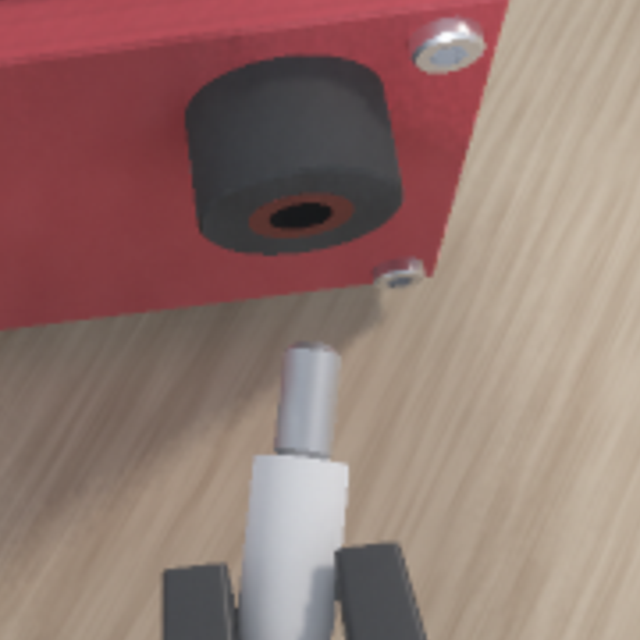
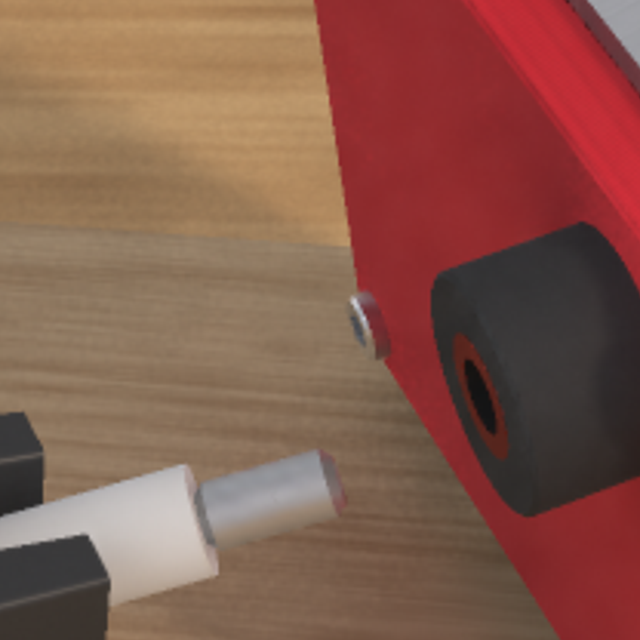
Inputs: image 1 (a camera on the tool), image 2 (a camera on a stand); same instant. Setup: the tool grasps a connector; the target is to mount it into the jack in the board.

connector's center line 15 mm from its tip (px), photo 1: (297, 504)
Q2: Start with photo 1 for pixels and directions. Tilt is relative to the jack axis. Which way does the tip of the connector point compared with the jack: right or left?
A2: Right
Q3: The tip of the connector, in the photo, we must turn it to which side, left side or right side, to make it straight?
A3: left
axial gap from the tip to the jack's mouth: 12.0 mm
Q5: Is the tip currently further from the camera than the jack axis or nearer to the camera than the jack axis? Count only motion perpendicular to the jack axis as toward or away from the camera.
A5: further
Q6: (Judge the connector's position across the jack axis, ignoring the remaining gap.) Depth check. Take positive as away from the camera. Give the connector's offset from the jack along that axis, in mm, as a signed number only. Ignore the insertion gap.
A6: +3.6
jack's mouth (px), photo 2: (480, 396)
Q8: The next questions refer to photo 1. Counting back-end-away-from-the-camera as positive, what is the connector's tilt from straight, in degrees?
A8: 7 degrees
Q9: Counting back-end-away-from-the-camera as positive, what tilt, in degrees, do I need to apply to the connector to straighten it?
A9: -7 degrees
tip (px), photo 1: (313, 346)
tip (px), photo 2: (339, 479)
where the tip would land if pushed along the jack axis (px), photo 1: (296, 231)
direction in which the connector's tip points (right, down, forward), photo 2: [0.96, -0.28, 0.00]
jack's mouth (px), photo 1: (300, 216)
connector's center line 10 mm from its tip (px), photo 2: (213, 515)
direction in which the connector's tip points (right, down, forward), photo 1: [0.12, -0.96, 0.24]
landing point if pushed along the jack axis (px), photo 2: (482, 426)
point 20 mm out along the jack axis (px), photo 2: (237, 485)
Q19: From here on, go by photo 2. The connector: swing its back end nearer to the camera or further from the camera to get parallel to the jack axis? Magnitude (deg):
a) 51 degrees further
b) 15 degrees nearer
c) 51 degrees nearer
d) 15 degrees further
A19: b
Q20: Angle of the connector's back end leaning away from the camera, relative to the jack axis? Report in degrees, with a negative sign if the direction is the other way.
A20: 15
